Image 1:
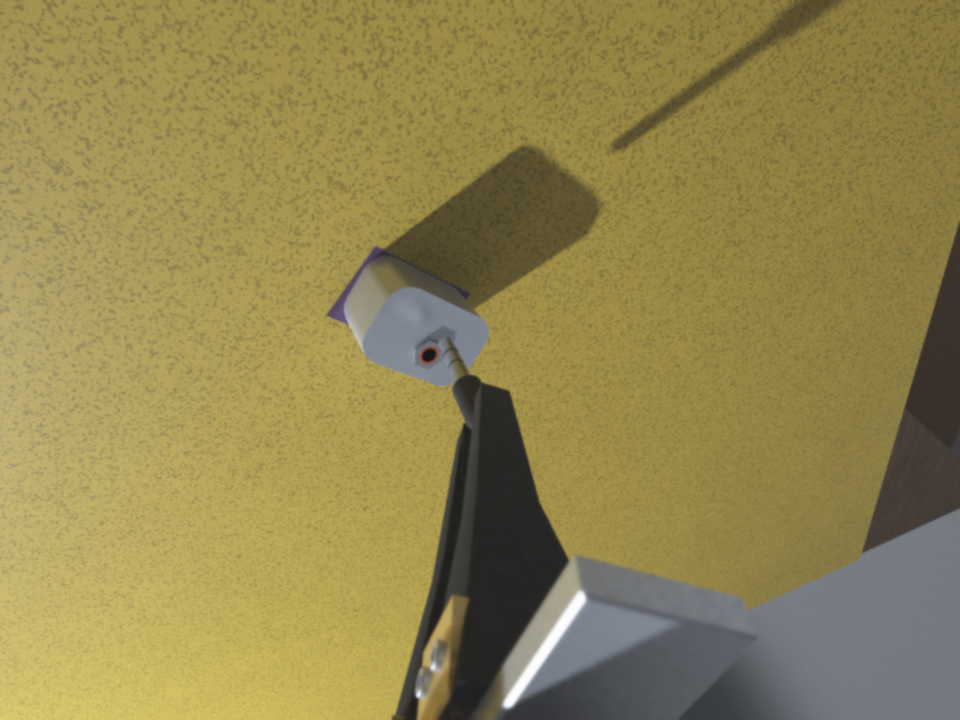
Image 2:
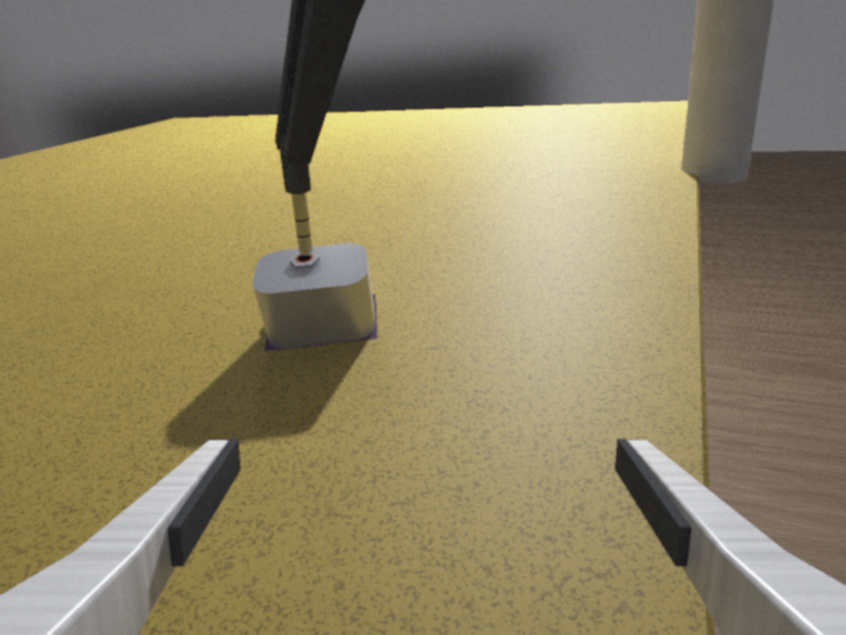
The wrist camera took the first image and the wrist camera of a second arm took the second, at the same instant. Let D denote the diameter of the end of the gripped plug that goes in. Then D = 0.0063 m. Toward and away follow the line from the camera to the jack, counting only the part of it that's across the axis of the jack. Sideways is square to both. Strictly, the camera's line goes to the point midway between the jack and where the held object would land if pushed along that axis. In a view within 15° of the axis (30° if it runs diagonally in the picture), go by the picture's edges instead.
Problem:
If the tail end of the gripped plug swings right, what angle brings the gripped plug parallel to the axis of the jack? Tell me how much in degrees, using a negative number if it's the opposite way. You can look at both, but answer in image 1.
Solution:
7
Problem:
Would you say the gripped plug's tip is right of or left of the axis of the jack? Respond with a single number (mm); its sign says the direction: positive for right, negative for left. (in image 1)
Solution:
8.6
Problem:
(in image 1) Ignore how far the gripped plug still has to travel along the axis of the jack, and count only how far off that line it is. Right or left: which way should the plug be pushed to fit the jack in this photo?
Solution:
It should be pushed to the left.
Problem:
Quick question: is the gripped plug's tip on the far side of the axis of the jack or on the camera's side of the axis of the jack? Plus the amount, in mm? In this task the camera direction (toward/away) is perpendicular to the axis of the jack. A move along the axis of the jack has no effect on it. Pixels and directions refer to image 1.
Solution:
7.9 mm to the camera's side
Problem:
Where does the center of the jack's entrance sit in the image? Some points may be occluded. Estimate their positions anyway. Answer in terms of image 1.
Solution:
(429, 355)
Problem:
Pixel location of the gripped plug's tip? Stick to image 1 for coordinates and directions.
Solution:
(445, 342)
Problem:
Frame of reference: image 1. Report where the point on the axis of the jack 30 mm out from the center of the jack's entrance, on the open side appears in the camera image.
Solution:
(455, 395)
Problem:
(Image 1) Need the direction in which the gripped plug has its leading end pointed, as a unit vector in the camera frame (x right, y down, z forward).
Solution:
[-0.29, -0.57, 0.77]
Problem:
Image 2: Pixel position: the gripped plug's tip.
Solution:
(306, 253)
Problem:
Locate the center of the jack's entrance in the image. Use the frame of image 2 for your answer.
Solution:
(304, 258)
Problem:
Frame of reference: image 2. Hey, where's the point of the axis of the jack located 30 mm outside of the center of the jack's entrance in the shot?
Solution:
(292, 201)
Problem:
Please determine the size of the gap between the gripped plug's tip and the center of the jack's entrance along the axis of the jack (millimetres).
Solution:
9.2
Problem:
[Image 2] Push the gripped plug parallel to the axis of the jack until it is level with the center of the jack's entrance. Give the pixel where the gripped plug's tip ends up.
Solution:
(309, 270)
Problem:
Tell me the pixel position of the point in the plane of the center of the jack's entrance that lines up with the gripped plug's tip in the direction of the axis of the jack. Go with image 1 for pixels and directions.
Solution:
(437, 331)
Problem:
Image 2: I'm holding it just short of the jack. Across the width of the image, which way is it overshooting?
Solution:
To the right.
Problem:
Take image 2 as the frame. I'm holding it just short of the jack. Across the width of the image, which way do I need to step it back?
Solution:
To the left.
